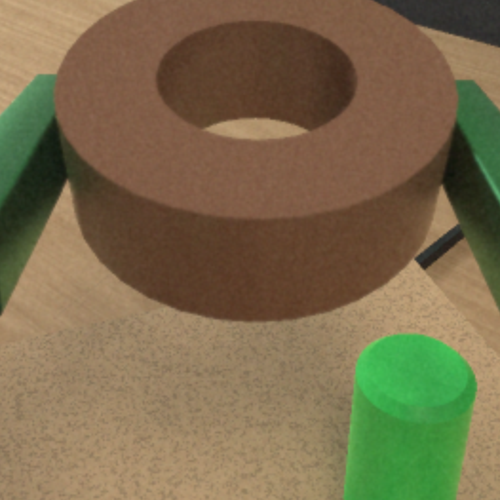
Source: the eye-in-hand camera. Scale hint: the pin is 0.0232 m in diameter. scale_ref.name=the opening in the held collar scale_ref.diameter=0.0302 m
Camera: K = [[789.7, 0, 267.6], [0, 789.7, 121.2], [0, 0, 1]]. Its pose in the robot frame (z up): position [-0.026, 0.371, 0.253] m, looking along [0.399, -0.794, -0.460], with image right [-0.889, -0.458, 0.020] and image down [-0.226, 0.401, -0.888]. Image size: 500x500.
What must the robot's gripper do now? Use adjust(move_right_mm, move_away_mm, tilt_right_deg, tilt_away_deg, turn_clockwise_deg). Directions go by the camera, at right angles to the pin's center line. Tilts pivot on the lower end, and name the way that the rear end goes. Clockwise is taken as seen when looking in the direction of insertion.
adjust(31.3, 4.4, -2, 12, 0)

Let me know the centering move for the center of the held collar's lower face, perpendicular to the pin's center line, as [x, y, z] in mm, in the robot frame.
[-28.0, -14.7, 0.0]

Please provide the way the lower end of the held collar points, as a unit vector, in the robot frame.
[0.10, -0.18, -0.98]
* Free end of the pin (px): x=416, y=367
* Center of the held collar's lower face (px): x=255, y=175
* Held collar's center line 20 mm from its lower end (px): x=256, y=78
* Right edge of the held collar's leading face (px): x=435, y=194
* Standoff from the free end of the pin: 42.8 mm
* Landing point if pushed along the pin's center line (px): x=252, y=366
